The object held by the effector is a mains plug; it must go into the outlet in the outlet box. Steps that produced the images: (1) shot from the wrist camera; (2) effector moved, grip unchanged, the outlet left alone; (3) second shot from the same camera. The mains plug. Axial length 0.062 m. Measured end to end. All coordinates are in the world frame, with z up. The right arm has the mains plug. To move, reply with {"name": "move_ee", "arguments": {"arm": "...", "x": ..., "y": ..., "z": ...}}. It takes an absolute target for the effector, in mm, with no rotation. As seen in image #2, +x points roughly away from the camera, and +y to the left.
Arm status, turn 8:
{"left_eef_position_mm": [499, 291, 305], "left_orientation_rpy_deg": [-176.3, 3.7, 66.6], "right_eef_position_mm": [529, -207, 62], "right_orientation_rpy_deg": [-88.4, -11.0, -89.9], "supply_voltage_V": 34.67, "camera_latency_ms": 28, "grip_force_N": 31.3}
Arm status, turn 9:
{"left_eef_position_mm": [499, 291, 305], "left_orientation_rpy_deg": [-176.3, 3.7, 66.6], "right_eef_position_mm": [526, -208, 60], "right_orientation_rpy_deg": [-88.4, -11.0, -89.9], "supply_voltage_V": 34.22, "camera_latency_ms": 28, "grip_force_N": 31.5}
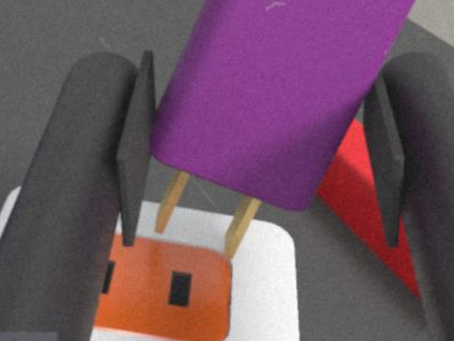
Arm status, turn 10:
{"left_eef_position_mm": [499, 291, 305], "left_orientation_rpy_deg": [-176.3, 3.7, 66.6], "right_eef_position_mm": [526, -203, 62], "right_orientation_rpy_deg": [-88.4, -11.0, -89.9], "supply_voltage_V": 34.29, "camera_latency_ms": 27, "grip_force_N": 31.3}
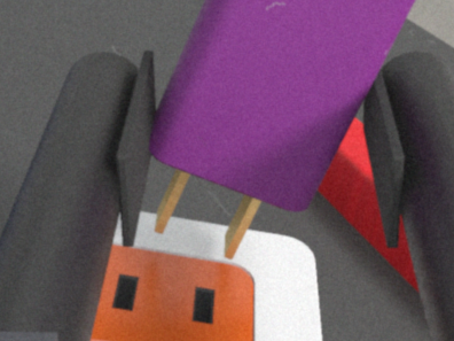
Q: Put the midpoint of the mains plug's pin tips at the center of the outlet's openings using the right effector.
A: {"name": "move_ee", "arguments": {"arm": "right", "x": 514, "y": -200, "z": 58}}
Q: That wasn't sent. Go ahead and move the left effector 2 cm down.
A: {"name": "move_ee", "arguments": {"arm": "left", "x": 499, "y": 291, "z": 285}}
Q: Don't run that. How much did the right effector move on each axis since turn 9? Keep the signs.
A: [0, 5, 2]
